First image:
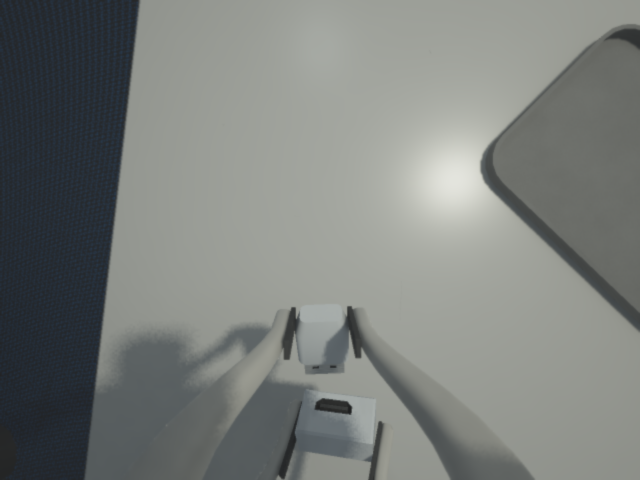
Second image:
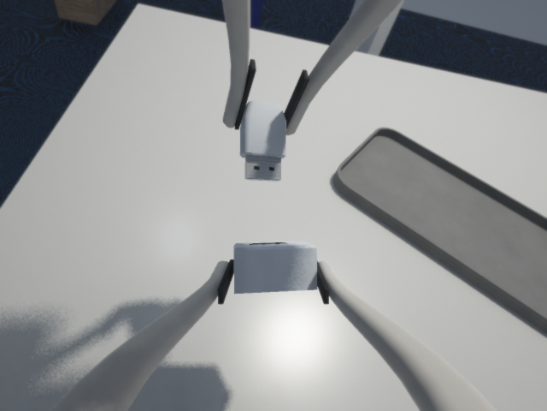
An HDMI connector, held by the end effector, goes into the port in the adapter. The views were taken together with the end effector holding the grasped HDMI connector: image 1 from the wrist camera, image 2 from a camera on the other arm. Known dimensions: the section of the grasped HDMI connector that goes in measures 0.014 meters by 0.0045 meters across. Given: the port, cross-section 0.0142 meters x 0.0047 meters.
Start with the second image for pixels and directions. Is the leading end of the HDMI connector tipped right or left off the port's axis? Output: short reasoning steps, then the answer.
Leading end at [262, 180]
20 mm back along its center line: [263, 129]
If it were straight, that would be at [261, 129]
The difference has a component of 1.7 px right
At about 2.53 px/mm, that's 1.7 / 2.53 = 0.7 mm
Its rear end leans asin(0.7 / 20) = 2° that way, so its leading end points left
=> Left

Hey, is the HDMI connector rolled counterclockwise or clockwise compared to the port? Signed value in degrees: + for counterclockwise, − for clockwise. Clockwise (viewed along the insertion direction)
11

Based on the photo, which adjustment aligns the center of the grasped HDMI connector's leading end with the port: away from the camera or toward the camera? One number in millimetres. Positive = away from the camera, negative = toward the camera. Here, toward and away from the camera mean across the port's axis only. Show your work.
The second image: leading end at [262, 180], port at [267, 243]
The first image: leading end at [324, 368], port at [333, 405]
Let g be the gap along the axis, d the offset away from the second image's camera, and s the offset to the right in the second image
s ≈ -1.7 mm
In the second image it looks 24.8 mm out along the axis: 1.0 g + 0.1 d = 24.8
In the first image it looks 12.6 mm out along the axis: 0.49 g + 0.81 d - 0.3 s = 12.6
Solving: g = 24.8 mm, d = -0.1 mm
=> 0.1
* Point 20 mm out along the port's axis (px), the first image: [330, 376]
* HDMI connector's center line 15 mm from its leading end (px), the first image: [322, 342]
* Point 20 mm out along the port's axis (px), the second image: [266, 192]
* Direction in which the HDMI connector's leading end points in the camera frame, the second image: [-0.01, 1.00, -0.03]
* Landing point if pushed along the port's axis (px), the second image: [263, 243]
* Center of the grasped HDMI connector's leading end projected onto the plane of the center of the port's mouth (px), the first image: [329, 405]
